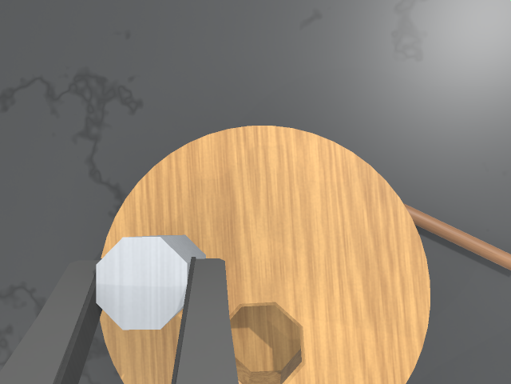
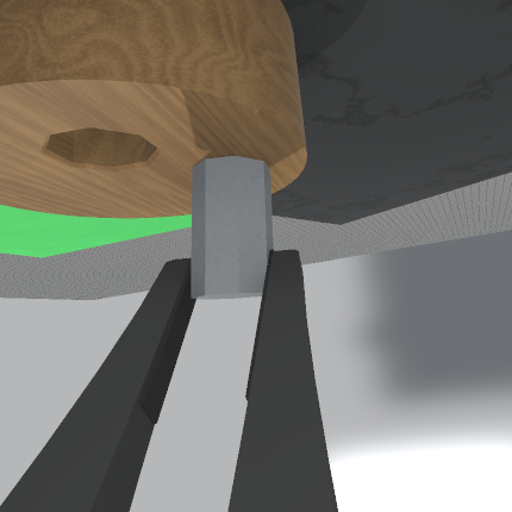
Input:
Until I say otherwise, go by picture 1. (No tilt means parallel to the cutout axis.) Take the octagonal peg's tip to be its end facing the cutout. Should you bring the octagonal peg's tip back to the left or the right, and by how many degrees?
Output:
The right, 2.9°
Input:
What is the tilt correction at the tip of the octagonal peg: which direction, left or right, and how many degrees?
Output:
Right, 2.9°
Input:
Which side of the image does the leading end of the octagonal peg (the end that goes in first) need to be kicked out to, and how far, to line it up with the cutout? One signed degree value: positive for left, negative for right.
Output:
-2.9°
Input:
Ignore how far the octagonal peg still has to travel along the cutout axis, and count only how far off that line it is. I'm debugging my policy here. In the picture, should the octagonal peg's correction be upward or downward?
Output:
Downward
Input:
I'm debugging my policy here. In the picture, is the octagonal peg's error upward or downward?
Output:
Upward
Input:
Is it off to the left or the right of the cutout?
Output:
left
